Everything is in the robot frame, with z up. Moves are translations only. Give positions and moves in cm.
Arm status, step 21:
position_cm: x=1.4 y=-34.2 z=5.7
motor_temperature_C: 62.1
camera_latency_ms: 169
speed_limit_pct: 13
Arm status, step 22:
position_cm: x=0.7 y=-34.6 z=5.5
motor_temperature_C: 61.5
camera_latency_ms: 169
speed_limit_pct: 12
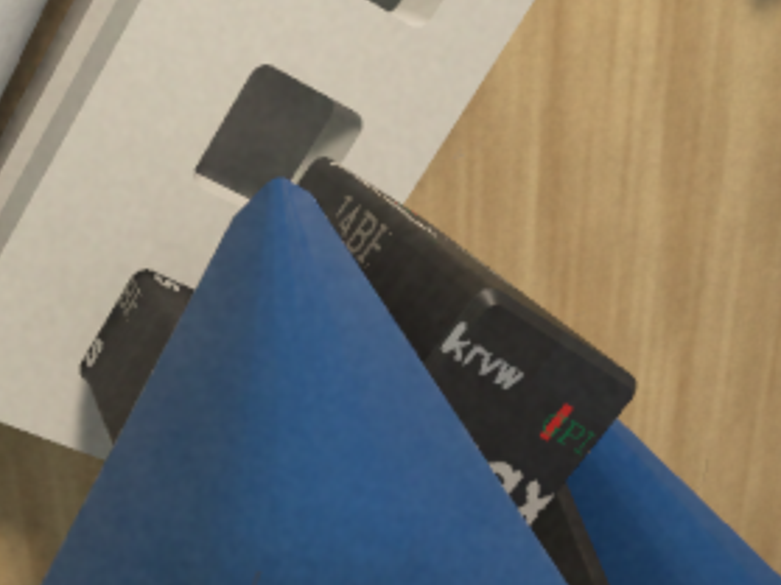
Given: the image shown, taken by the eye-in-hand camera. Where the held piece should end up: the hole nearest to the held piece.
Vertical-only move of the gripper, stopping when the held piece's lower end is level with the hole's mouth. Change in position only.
x=0.0 y=0.0 z=-1.9
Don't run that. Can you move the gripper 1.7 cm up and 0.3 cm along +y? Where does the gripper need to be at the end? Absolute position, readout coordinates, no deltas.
x=0.7 y=-34.3 z=7.2
